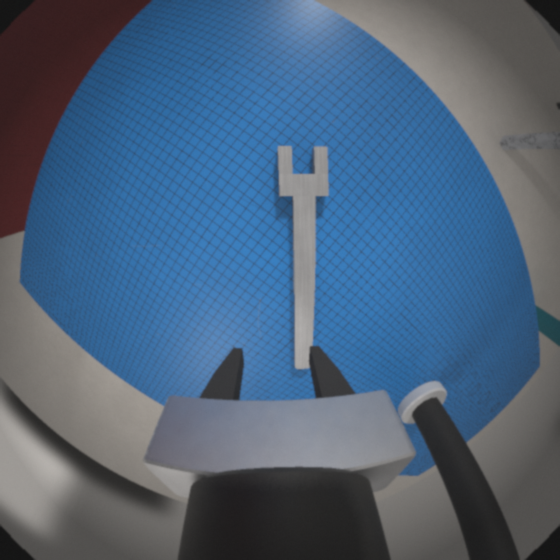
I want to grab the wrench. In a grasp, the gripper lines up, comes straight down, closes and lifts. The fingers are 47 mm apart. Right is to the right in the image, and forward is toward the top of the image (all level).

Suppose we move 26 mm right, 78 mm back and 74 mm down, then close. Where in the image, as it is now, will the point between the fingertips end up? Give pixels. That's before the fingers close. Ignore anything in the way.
(298, 366)

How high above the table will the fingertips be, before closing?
6 mm

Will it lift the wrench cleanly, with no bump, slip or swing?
No.

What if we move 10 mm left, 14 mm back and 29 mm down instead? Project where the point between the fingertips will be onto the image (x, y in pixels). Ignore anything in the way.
(264, 347)

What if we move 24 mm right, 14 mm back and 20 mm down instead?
(305, 352)
